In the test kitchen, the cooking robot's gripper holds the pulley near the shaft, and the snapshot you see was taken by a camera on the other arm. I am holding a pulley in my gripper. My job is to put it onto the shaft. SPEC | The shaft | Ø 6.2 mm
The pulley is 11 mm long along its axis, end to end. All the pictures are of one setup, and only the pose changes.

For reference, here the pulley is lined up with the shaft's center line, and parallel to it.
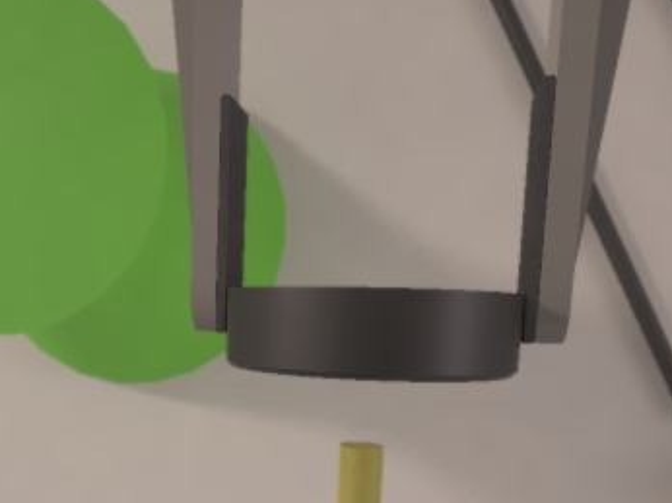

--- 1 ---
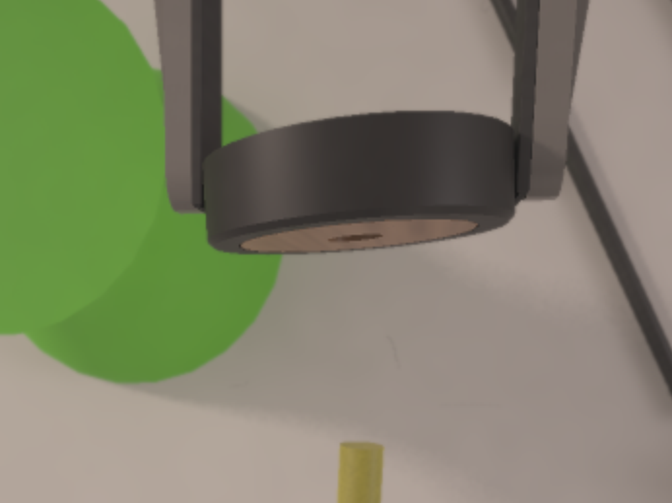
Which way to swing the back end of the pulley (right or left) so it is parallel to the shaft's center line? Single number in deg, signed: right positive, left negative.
5
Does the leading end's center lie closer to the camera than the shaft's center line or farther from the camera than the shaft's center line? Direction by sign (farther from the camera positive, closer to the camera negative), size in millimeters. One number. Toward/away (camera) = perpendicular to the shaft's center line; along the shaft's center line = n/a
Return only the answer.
-4
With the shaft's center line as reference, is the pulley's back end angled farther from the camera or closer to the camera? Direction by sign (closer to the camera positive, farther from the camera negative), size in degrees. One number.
0

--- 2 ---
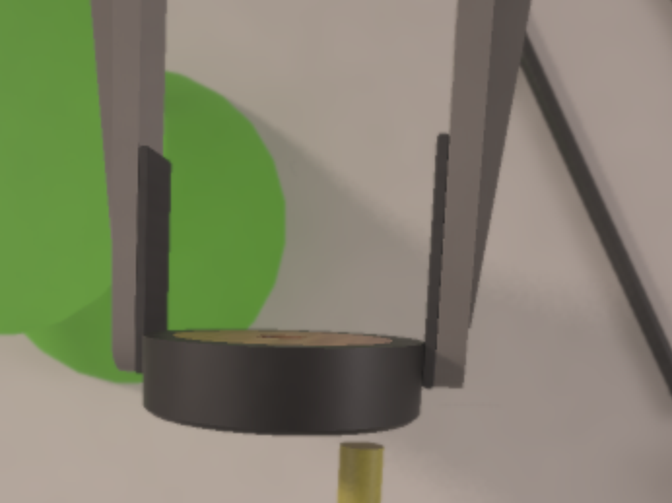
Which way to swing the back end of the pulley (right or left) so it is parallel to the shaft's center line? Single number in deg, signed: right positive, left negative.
0
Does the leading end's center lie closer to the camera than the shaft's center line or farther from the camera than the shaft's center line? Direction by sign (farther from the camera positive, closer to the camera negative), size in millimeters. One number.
1
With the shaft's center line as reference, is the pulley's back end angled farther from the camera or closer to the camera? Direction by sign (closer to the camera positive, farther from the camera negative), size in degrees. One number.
2

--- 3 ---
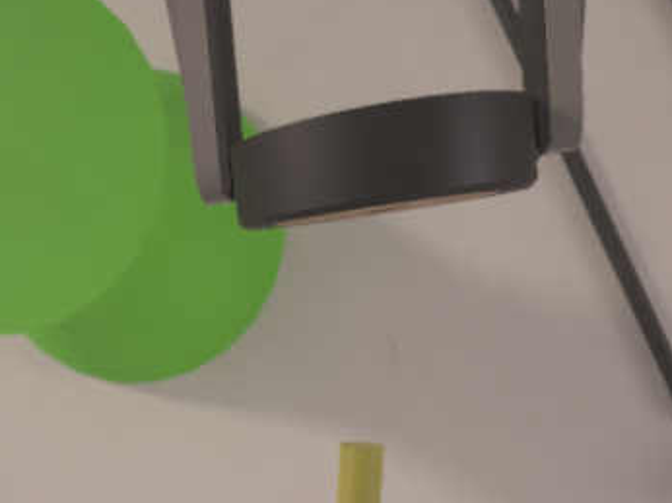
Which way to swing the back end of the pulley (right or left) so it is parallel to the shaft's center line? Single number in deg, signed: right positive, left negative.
8
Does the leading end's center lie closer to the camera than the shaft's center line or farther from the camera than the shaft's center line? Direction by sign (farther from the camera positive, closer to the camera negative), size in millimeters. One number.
1
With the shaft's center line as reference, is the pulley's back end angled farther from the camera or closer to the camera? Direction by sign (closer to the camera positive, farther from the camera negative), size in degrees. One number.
6

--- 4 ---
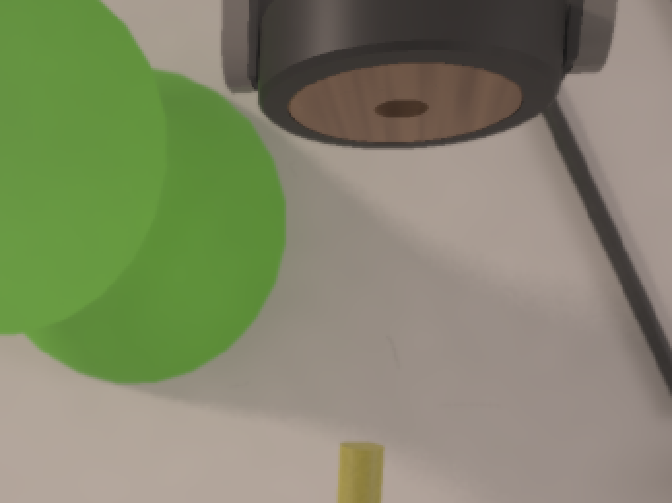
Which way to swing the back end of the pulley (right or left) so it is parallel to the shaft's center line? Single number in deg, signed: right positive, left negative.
0
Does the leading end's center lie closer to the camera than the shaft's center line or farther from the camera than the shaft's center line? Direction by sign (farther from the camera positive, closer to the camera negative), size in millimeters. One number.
3
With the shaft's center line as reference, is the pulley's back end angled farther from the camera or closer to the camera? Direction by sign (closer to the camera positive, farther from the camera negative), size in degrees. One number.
-3

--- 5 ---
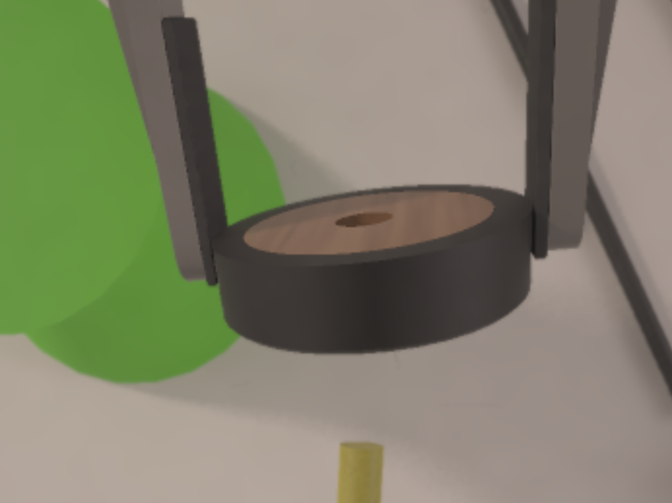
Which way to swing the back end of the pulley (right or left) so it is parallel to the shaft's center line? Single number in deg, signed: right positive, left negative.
7
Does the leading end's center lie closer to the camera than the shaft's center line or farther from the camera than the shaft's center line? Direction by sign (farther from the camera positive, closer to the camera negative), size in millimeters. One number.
-4
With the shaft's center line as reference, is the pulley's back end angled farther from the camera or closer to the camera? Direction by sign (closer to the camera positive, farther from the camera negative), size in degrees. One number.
20

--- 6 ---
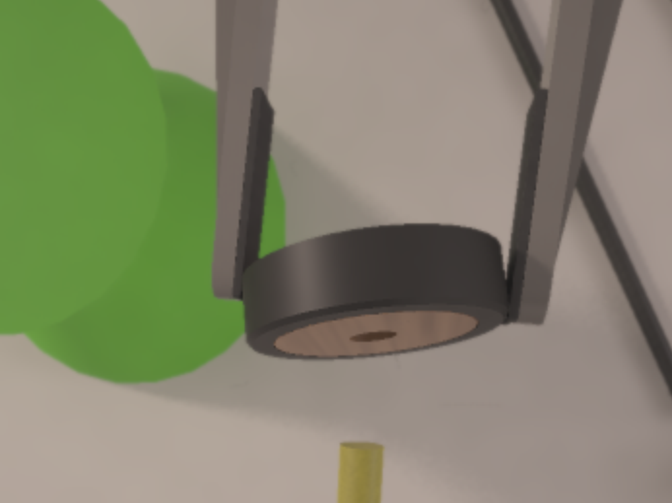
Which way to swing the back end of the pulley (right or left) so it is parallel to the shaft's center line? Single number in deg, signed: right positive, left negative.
8
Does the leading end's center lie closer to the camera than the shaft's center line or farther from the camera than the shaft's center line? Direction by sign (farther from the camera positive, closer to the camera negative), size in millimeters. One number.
11
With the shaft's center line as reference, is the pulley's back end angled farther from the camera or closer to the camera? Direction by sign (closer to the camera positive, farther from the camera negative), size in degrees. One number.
-13

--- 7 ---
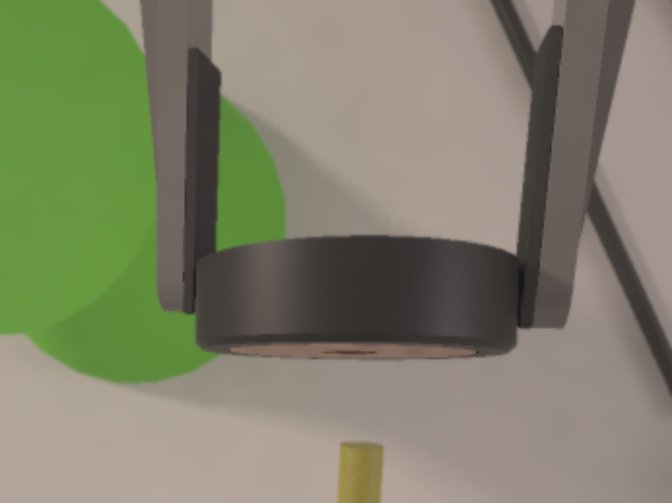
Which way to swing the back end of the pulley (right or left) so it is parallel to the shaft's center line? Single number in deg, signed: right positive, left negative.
2
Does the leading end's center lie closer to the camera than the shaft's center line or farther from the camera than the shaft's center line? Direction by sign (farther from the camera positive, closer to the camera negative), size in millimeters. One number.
-10
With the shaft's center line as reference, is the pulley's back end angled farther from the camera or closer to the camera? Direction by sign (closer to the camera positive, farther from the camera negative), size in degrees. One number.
-6
